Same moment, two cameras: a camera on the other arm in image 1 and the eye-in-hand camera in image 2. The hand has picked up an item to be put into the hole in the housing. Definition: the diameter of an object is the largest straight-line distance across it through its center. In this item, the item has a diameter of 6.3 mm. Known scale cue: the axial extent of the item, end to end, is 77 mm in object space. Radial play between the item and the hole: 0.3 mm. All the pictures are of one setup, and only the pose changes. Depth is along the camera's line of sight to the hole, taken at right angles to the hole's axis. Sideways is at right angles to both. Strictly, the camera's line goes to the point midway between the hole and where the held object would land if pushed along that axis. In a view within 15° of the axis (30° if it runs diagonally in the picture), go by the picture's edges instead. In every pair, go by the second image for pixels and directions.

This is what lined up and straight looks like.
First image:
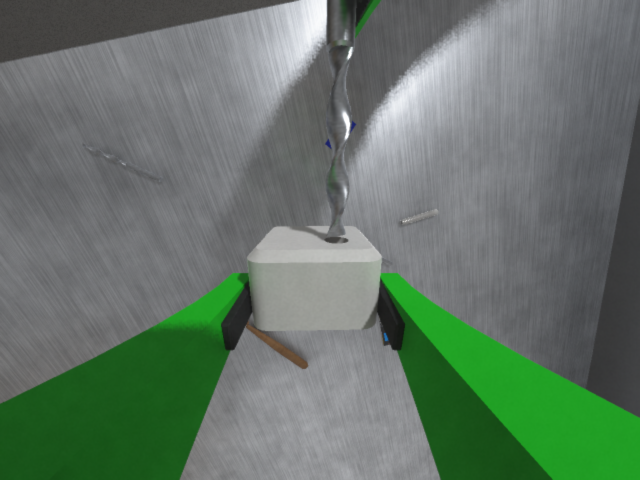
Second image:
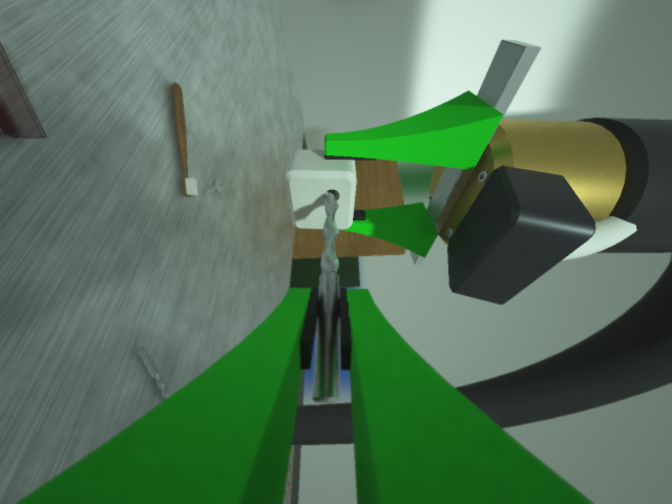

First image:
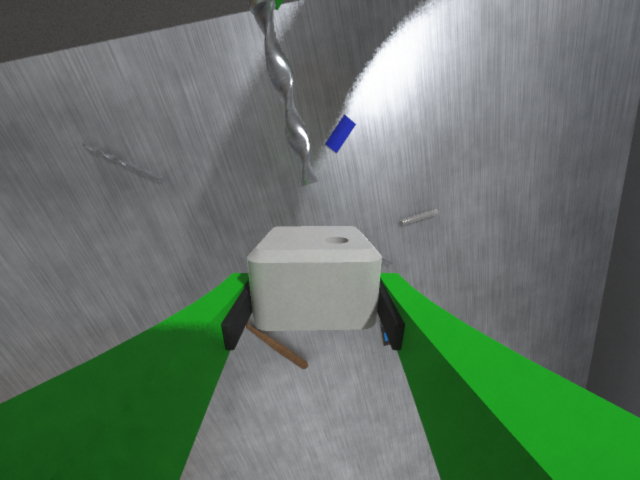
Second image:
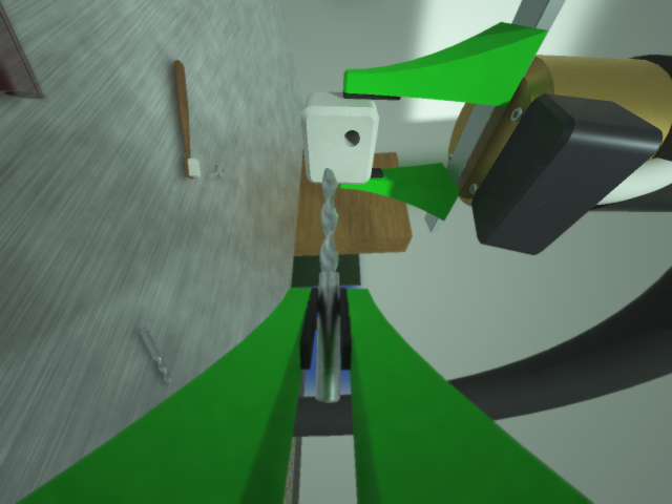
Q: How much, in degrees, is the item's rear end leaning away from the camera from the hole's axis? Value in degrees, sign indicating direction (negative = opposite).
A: 15
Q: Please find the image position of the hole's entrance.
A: (351, 138)
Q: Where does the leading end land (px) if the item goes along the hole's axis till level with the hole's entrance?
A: (330, 155)

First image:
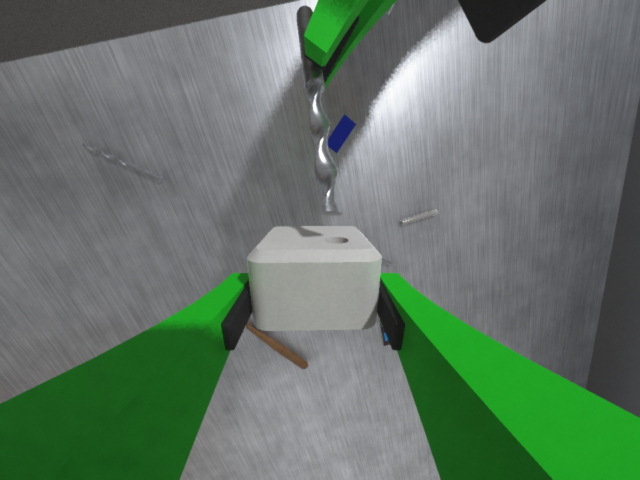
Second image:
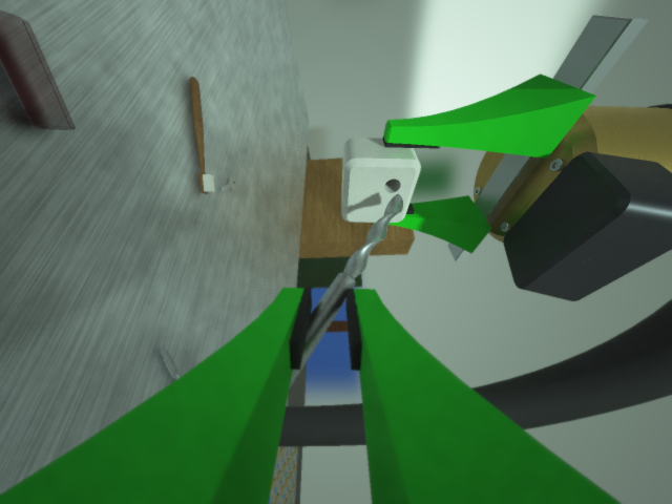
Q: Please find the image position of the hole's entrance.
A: (392, 186)
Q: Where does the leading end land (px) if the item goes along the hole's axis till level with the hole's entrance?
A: (396, 189)
